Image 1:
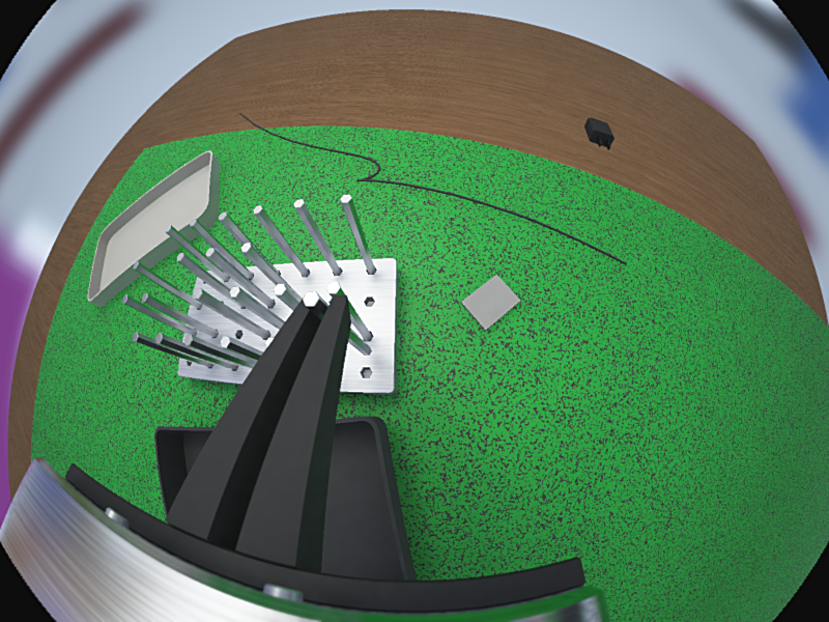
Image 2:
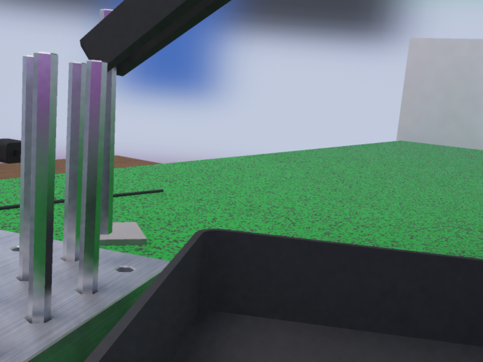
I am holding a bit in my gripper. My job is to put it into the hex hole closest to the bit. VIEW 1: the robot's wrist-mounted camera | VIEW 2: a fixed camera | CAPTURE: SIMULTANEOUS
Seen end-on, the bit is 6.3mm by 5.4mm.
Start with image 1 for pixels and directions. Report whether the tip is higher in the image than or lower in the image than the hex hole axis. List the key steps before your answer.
Tip at [367, 351], hex hole at [366, 372]
Gap along the axis ≈ 11.6 mm
Pushed straight in, it lands at [370, 355]
Its miss has a component of 17.6 px toward the top of the picture
Scale that way ≈ 1.57 px/mm
Offset = 17.6 / 1.57 = 11.2 mm
So: higher

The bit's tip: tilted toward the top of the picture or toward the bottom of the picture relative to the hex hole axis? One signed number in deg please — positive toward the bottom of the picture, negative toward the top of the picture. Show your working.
Tip at [367, 351]
50 mm back along its center line: [340, 327]
If it were straight, that would be at [345, 326]
The difference has a component of 0.1 px toward the bottom of the picture
At about 2.22 px/mm, that's 0.1 / 2.22 = 0.0 mm
Its back end leans asin(0.0 / 50) = 0° that way
So: 0

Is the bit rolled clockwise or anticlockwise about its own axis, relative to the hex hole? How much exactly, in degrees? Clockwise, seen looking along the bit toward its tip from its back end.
0°

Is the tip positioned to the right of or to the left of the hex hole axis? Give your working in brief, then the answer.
Tip at [367, 351], hex hole at [366, 372]
Gap along the axis ≈ 11.6 mm
Pushed straight in, it lands at [370, 355]
Its miss has a component of 4.0 px to the right
Scale that way ≈ 1.57 px/mm
Offset = 4.0 / 1.57 = 2.5 mm
So: right

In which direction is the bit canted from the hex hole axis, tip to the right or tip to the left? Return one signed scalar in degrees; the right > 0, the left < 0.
2

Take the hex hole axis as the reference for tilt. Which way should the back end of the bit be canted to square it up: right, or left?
It should be canted right.

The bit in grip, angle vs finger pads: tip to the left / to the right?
right
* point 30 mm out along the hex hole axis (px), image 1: [354, 364]
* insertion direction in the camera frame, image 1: [0.04, 0.34, 0.94]
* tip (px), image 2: [103, 233]
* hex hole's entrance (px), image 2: [124, 268]
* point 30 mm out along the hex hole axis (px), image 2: [128, 191]
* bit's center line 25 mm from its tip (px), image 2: [105, 169]
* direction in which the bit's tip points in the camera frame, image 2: [-0.07, 0.98, 0.20]
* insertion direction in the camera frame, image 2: [-0.09, 0.98, 0.16]
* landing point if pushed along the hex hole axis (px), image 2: [102, 261]
